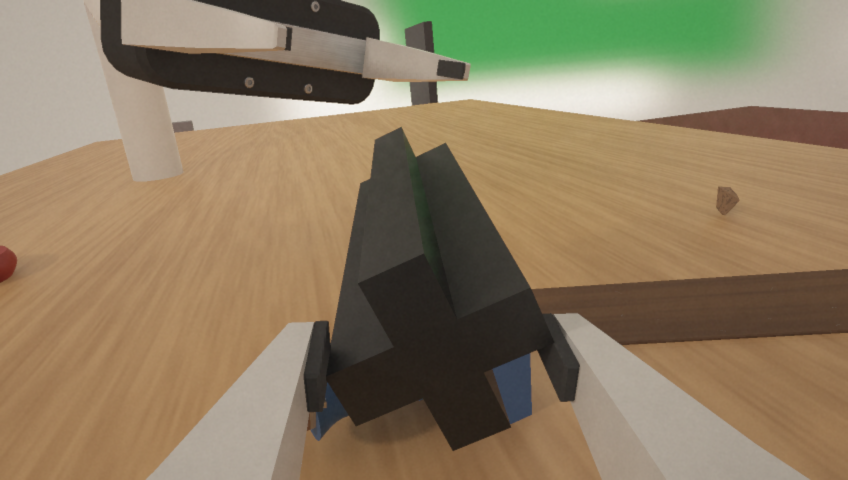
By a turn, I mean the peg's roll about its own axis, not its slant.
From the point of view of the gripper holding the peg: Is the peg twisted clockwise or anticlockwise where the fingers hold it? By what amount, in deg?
anticlockwise, 25°

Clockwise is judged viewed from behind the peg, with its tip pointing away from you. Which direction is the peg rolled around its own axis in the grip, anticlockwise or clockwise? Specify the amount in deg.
anticlockwise, 25°
